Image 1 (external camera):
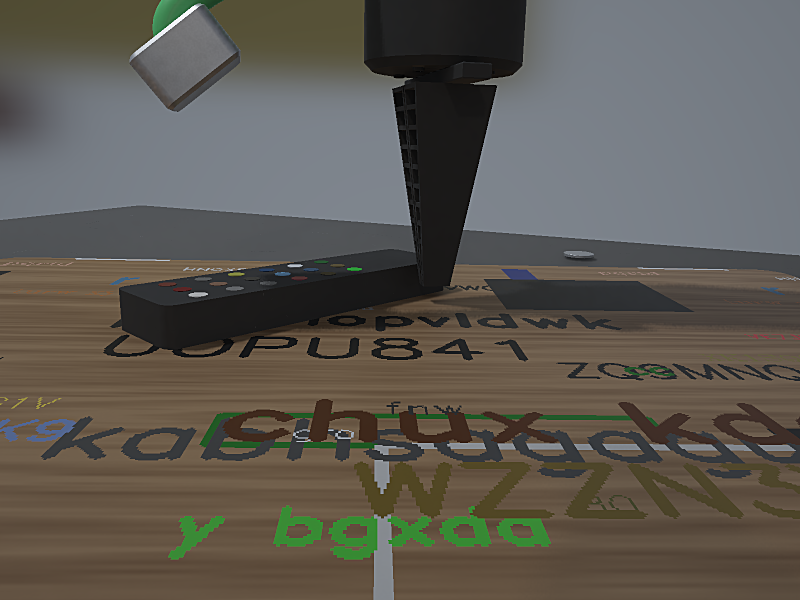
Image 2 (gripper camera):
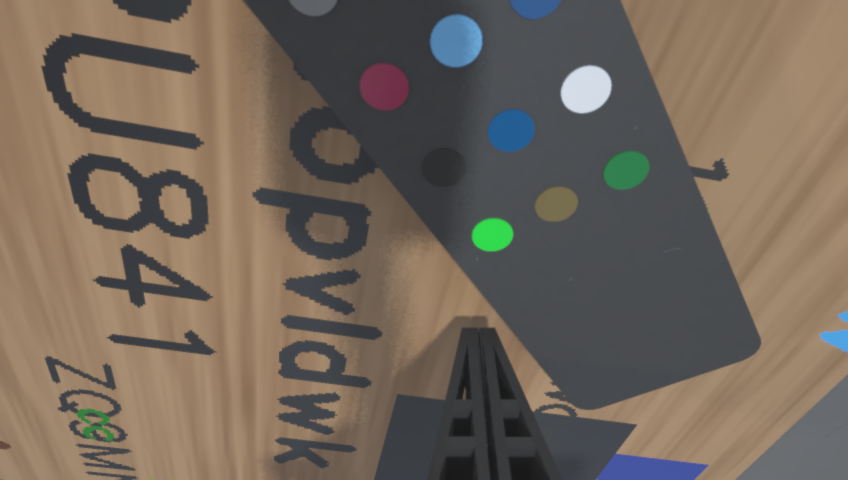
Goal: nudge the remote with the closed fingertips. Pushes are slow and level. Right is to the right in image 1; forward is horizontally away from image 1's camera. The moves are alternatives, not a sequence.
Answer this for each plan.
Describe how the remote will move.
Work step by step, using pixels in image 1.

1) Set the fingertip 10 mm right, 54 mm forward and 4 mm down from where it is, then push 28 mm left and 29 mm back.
Center of mass: (304, 288)
Path: (447, 270) to (397, 280)
Looking along the push, its line passes 3 mm left of the center of mass.
That leaves almost no lever to turn it.
Answer: It slides along with almost no turn.

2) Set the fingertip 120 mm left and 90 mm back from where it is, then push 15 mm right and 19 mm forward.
Center of mass: (304, 288)
Path: (102, 332) to (165, 318)
The line of the push goes through the center of mass.
That leaves almost no lever to turn it.
Answer: It slides along with almost no turn.
